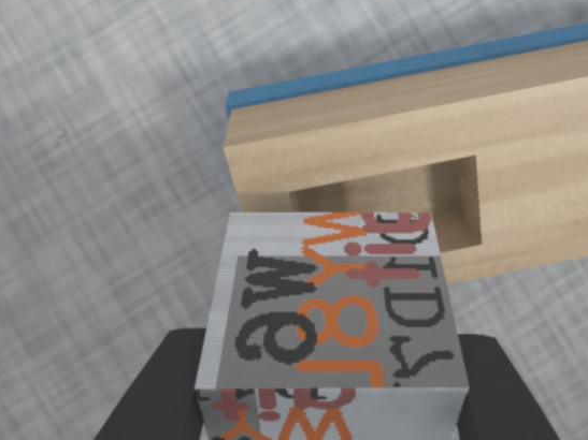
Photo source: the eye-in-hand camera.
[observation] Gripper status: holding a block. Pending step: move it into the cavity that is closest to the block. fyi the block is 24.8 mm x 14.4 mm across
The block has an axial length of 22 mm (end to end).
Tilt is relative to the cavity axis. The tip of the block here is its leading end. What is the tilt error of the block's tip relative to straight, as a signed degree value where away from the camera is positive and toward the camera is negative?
-11.1°
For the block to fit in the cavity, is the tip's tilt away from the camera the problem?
No
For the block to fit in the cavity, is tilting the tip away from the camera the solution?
Yes
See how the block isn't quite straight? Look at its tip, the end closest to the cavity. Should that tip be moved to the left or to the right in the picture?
Left
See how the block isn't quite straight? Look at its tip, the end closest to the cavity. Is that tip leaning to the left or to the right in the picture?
Right
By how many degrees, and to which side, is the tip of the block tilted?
6.8° to the right
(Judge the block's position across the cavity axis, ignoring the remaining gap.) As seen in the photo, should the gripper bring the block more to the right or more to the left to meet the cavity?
It should bring it more to the right.
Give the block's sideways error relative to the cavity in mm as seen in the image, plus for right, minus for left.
-8.7 mm
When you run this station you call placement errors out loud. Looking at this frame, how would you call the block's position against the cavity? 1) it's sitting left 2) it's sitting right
1
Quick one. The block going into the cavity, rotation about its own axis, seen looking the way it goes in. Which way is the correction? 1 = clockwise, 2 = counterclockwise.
2
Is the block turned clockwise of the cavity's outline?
Yes.
